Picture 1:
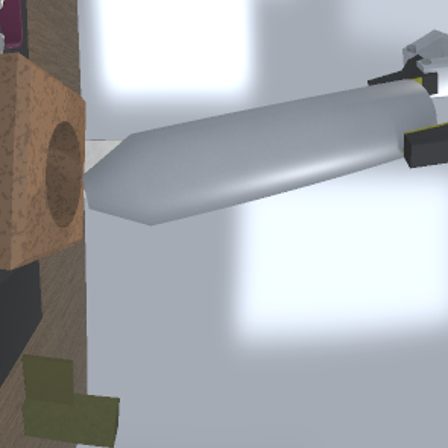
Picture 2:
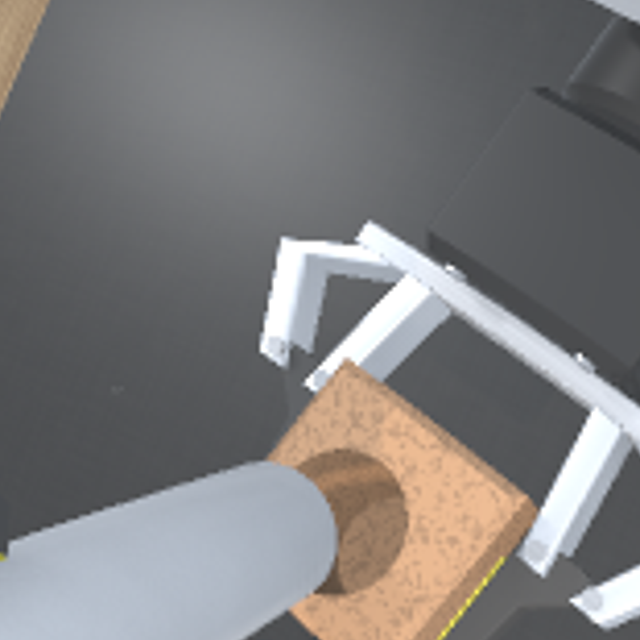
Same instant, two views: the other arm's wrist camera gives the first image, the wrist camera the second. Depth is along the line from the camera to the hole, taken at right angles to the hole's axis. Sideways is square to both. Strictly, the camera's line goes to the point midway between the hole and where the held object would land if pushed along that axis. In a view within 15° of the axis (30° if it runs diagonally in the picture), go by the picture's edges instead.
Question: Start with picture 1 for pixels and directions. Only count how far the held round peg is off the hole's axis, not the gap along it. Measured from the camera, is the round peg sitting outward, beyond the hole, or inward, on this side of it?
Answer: Outward
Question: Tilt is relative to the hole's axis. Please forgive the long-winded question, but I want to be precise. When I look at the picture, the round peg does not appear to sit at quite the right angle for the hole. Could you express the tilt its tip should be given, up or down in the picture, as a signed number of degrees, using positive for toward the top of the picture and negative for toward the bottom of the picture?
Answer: +14°
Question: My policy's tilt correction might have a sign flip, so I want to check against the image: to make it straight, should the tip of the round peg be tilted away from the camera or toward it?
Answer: The tip should be tilted away from the camera.
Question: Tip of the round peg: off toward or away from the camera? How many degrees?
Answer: Toward, 16°
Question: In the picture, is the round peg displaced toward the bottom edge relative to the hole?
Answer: Yes
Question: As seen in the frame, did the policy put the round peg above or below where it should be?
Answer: Below
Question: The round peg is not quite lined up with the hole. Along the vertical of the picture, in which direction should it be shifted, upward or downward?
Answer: Upward
